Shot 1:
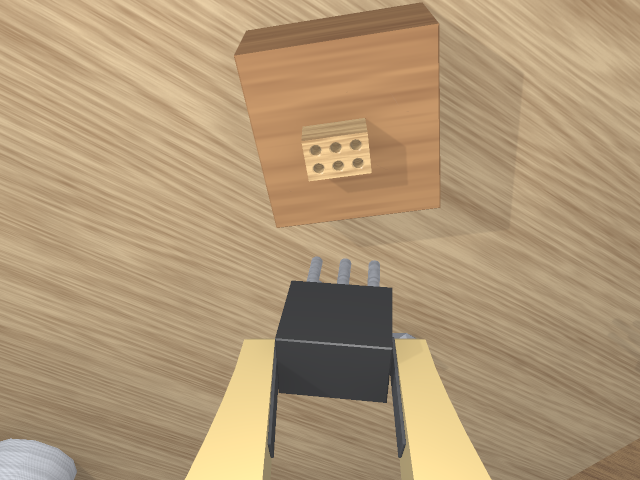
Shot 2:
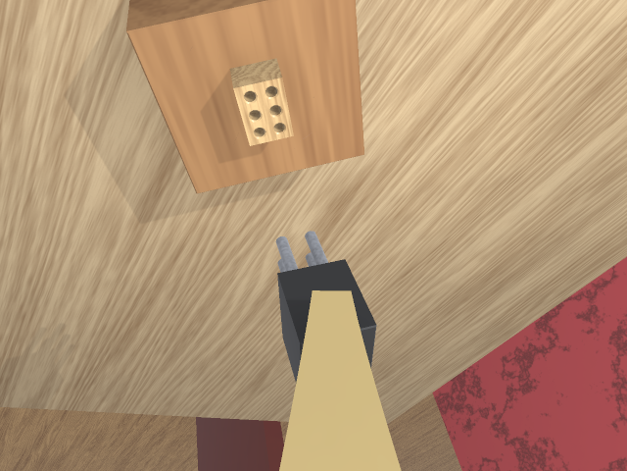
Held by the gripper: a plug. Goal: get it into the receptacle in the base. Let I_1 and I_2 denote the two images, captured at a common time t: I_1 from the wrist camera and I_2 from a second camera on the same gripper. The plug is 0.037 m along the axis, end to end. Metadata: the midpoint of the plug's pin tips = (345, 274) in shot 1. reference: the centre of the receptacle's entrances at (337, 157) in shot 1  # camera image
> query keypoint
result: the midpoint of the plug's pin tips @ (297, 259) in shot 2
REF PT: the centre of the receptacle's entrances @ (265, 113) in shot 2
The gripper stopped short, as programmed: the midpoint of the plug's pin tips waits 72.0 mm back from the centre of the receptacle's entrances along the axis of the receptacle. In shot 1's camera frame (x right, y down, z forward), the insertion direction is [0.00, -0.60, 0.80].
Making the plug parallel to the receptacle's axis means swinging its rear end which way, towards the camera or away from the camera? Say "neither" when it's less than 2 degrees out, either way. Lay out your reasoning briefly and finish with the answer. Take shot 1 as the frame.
Leading end at (345, 274)
30 mm back along its center line: (335, 349)
If it were straight, that would be at (349, 356)
The difference has a component of 7.2 px towards the camera
At about 2.89 px/mm, that's 7.2 / 2.89 = 2.5 mm
Its rear end leans asin(2.5 / 30) = 5° that way, so its leading end points away from the camera
Answer: away
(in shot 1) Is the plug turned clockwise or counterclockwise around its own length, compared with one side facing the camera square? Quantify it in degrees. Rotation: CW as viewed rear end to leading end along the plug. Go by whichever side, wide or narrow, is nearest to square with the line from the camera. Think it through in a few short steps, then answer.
Across its leading end, its midline runs from (313, 272) to (377, 277)
Square to the camera, that would run from (313, 270) to (377, 279)
So it's rolled about 4° counterclockwise
Answer: counterclockwise, 4 degrees
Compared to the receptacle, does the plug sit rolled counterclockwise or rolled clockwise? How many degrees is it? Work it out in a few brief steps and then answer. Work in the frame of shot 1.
Across its leading end, its midline runs from (313, 272) to (377, 277)
Matched to the receptacle, that would run from (313, 276) to (377, 273)
So it's rolled about 8° clockwise
Answer: clockwise, 8 degrees
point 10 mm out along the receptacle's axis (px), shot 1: (337, 169)
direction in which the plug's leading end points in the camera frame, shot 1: [0.11, -0.53, 0.84]
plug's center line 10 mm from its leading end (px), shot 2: (306, 284)
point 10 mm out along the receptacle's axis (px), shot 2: (268, 129)
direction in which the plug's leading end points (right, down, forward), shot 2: [-0.28, -0.64, 0.71]
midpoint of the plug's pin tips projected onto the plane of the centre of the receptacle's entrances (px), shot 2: (263, 115)
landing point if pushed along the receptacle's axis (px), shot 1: (338, 159)
